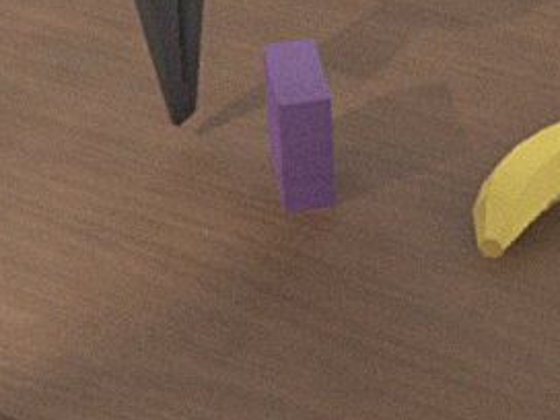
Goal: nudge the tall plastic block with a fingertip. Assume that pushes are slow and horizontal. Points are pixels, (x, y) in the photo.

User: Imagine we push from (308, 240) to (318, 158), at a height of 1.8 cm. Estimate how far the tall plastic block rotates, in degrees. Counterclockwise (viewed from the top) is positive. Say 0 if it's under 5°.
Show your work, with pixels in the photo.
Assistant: In the photo, it goes mostly up.
The center of mass is at (299, 126). Projected to the push's height, it's at (300, 148).
The push's line passes right of the center of mass.
Pushing up, right of the center of mass, turns it counterclockwise.
Answer: 36
